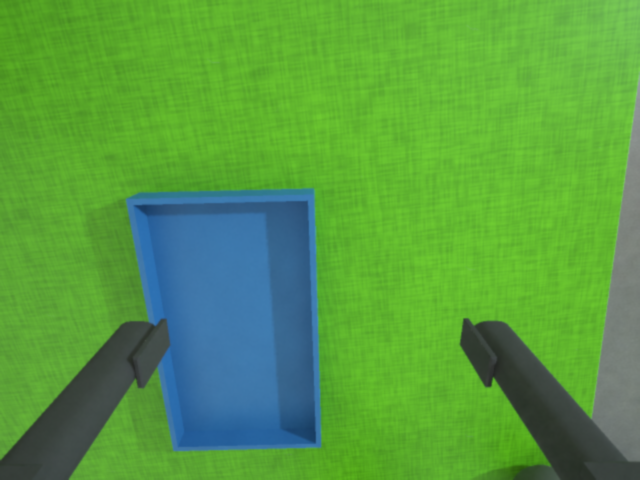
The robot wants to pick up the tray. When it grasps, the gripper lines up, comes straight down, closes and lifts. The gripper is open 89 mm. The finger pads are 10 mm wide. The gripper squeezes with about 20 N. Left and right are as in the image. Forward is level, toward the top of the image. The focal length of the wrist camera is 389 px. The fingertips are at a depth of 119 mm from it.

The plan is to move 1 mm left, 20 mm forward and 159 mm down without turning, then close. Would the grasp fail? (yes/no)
yes

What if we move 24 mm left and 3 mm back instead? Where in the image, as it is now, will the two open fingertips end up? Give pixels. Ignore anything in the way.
(92, 339) and (383, 339)

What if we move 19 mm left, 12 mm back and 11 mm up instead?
(94, 389) and (403, 388)

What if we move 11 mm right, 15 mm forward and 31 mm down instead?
(225, 250) and (465, 250)

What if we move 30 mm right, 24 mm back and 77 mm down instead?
(287, 290) and (460, 290)
